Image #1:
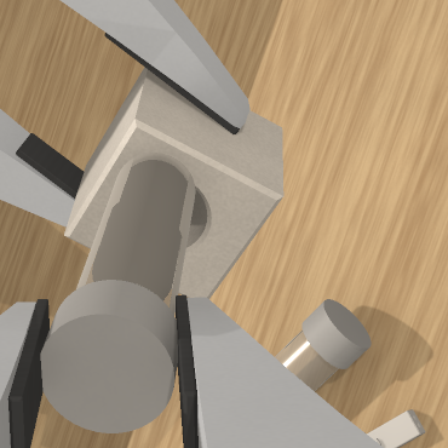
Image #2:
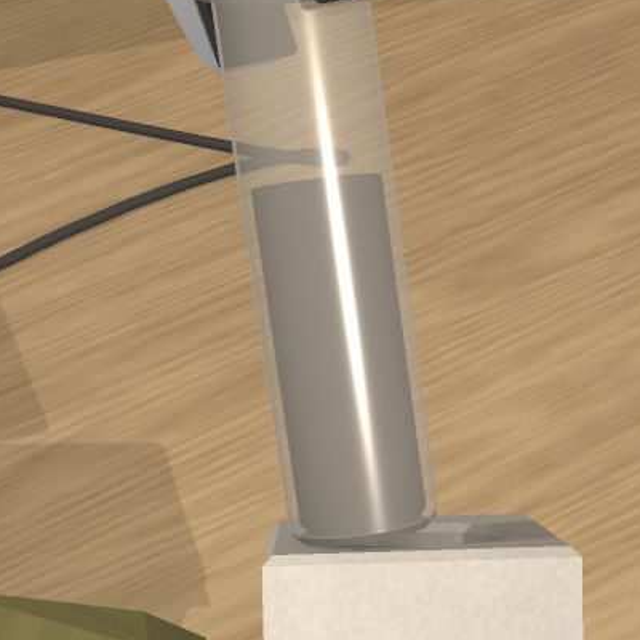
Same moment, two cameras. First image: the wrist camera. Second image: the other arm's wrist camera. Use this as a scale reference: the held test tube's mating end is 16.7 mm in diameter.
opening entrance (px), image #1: (159, 216)
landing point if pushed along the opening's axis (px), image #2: (365, 540)
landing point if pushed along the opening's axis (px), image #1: (156, 185)
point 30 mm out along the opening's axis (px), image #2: (415, 274)
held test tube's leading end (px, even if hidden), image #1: (155, 188)
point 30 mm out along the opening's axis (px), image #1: (144, 303)
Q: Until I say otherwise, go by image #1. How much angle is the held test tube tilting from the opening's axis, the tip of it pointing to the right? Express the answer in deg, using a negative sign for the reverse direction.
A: 2
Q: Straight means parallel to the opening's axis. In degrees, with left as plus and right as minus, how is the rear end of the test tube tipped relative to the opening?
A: +2°
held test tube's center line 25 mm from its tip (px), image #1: (141, 240)
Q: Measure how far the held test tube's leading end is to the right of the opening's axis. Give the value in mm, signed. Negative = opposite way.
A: -2.0
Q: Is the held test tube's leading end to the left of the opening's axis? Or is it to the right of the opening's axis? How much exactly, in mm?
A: 2.0 mm left
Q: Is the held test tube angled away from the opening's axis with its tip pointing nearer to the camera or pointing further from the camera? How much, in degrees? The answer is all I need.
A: 8 degrees further
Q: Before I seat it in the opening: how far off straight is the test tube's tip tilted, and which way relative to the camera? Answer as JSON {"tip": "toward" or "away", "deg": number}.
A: {"tip": "away", "deg": 8}
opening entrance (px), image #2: (420, 534)
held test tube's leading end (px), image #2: (365, 529)
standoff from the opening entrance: 1.2 mm
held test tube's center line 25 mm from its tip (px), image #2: (334, 307)
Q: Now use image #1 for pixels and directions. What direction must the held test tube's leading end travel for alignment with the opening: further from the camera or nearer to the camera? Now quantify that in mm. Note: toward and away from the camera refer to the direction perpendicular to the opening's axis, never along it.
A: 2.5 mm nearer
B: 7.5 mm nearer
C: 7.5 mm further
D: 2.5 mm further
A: C
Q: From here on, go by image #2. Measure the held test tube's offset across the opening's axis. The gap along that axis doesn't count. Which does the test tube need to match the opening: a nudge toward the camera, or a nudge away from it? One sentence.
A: It needs a nudge away from the camera.
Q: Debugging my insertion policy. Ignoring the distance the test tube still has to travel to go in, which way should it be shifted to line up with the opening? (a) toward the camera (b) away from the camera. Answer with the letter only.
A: b
